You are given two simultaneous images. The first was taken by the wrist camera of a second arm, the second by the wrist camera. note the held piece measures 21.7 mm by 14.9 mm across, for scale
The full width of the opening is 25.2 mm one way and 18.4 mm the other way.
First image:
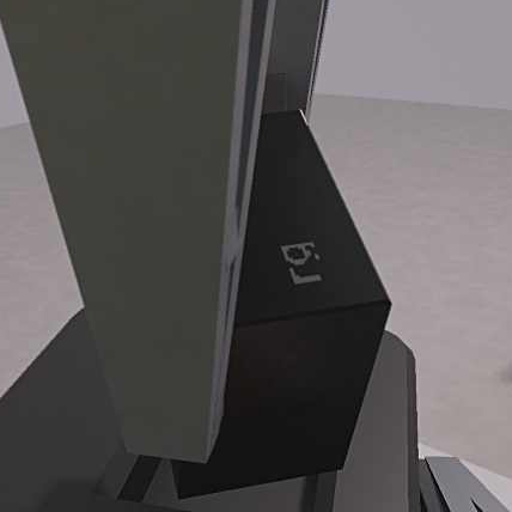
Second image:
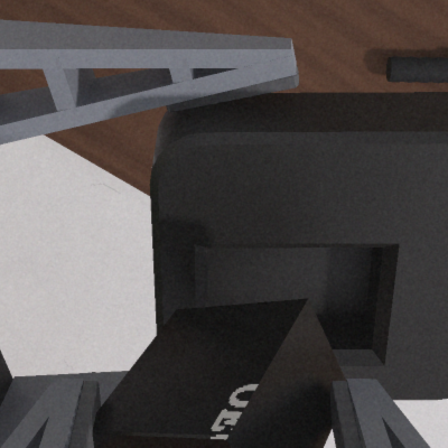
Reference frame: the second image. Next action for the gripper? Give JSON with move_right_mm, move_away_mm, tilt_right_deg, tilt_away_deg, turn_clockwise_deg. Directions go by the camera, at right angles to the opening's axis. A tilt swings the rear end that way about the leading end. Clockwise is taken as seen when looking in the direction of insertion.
{"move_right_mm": 5.3, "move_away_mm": 0.3, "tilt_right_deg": 27, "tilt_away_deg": -3, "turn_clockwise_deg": 25}
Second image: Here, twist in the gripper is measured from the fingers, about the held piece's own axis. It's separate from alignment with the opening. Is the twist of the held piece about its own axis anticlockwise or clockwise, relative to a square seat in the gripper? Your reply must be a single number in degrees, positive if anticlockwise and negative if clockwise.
27
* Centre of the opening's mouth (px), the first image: (235, 428)
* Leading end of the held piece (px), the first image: (232, 382)
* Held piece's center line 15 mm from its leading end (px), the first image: (241, 282)
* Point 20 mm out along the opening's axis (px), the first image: (243, 251)
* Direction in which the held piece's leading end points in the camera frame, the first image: [-0.02, 0.69, 0.72]
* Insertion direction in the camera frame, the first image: [-0.02, 0.95, 0.32]
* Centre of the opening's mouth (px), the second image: (293, 307)
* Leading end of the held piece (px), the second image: (260, 346)
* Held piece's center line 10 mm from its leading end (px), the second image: (229, 397)
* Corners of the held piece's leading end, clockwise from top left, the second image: (177, 308), (309, 297), (350, 387), (219, 388)
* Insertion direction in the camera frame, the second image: [0.01, -0.45, 0.89]
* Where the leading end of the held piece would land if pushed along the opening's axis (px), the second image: (257, 309)
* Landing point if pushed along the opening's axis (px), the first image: (229, 457)
